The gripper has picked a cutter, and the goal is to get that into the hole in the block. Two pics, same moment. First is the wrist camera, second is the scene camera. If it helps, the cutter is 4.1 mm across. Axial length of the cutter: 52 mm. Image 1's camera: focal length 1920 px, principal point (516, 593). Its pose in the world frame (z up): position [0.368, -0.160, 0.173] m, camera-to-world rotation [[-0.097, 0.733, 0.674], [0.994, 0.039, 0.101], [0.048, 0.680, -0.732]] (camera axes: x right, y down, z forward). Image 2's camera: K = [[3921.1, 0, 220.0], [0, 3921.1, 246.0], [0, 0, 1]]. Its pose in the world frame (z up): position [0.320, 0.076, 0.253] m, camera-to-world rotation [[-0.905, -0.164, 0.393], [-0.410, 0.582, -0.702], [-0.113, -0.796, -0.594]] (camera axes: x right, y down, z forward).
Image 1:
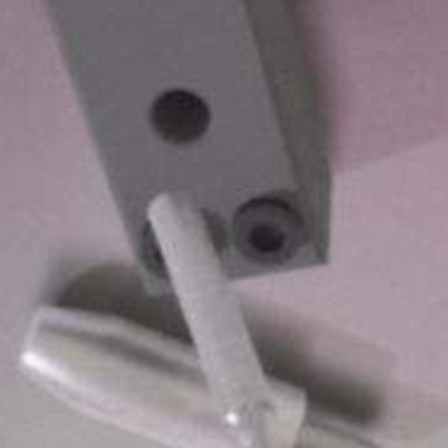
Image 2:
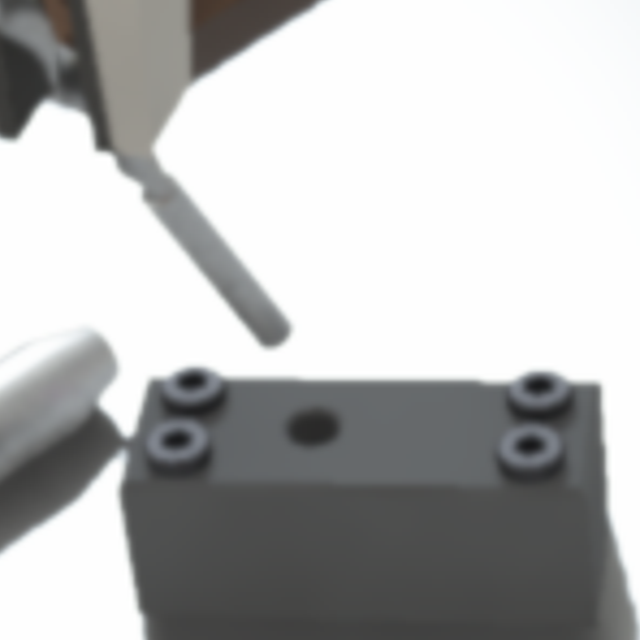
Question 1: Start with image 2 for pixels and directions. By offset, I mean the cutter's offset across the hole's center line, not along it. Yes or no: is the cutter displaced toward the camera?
No
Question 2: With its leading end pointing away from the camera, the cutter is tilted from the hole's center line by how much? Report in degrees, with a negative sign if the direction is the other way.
11
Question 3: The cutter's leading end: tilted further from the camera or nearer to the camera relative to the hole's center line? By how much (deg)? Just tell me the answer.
11° further
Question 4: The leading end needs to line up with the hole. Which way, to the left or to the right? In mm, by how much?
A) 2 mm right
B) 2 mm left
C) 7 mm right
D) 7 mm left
A
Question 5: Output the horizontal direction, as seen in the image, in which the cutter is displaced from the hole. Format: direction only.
left
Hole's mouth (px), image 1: (181, 117)
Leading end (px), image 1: (171, 205)
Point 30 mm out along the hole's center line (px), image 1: (149, 317)
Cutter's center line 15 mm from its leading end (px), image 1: (222, 340)
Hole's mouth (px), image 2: (313, 427)
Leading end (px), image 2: (278, 336)
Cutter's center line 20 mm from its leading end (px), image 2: (175, 210)
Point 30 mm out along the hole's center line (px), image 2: (279, 166)
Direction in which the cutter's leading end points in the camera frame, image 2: [0.46, 0.57, 0.68]
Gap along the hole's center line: 10 mm
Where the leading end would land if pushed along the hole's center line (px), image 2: (289, 421)
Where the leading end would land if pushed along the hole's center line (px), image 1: (181, 143)
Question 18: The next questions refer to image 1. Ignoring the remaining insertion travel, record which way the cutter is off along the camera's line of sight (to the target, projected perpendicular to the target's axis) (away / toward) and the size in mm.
Away, 2 mm
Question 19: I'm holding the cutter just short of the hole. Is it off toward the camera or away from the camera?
It's off away from the camera.
